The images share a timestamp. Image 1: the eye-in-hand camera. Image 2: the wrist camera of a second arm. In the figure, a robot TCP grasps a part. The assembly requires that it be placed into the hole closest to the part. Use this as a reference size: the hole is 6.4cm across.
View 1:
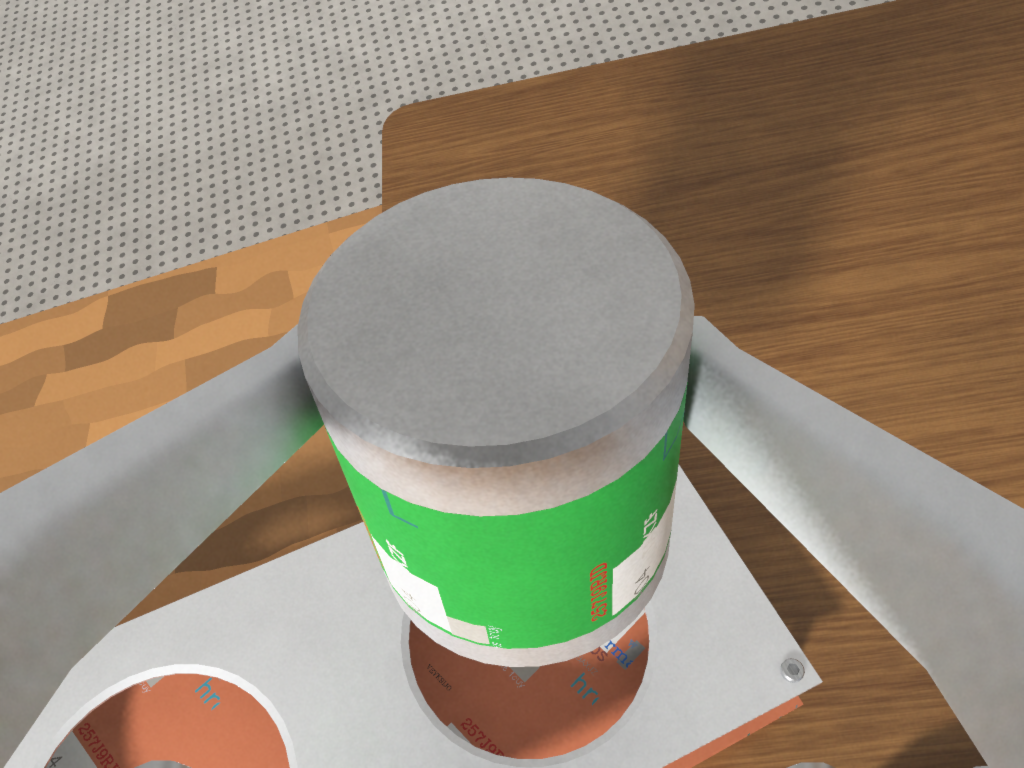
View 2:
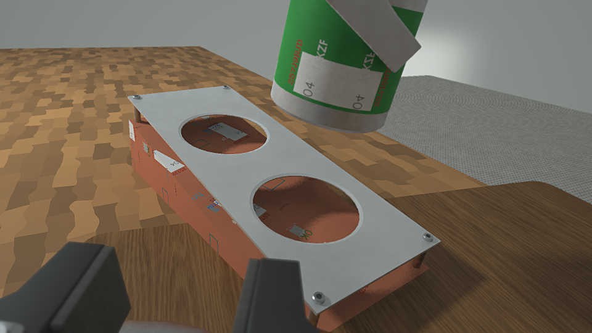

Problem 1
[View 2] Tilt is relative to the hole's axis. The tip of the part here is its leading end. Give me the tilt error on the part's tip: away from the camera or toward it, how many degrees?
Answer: Toward the camera, 5°
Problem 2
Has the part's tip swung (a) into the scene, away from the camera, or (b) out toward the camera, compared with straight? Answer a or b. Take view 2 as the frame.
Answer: b
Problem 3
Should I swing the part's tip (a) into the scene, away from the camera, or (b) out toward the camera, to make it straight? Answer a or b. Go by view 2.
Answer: a
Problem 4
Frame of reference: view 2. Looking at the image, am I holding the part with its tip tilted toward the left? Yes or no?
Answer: Yes
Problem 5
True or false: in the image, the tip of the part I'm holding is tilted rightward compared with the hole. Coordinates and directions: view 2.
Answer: False
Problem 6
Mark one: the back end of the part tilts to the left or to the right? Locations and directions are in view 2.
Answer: right
